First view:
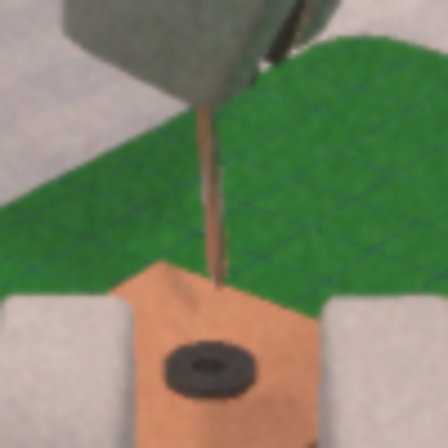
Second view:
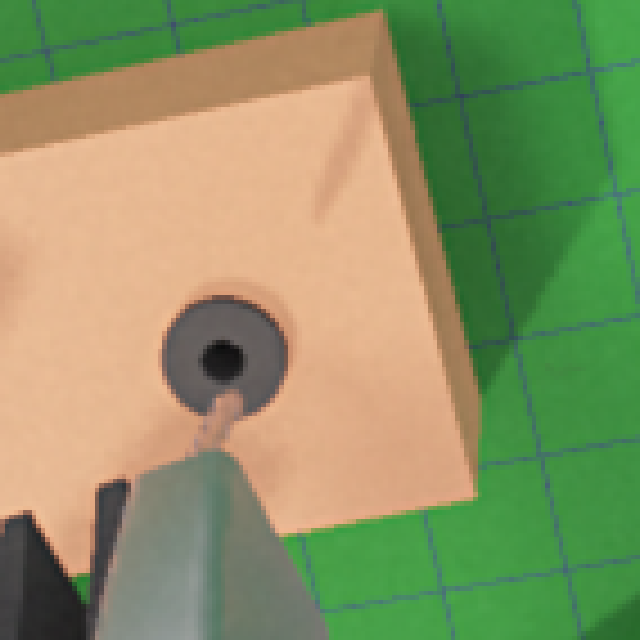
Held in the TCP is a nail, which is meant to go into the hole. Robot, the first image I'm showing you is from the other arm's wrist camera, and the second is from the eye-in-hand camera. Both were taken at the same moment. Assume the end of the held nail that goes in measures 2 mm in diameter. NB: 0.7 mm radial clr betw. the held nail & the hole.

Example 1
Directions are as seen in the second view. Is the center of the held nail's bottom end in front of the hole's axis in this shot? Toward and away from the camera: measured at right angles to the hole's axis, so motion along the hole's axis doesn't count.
Yes
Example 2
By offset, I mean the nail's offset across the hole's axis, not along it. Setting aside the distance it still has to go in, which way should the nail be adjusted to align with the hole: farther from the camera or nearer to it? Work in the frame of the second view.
Farther
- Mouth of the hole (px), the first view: [210, 364]
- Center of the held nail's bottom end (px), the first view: [219, 291]
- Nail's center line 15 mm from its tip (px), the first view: [209, 161]
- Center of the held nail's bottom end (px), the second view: [237, 390]
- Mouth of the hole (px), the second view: [223, 362]
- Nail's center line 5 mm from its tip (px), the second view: [221, 419]
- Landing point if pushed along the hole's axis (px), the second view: [247, 352]
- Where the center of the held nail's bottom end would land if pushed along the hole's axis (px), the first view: [219, 355]
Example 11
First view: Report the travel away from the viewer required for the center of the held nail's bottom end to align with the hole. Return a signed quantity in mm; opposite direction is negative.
-1.7
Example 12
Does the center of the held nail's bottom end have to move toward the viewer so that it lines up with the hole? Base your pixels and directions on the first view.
Yes
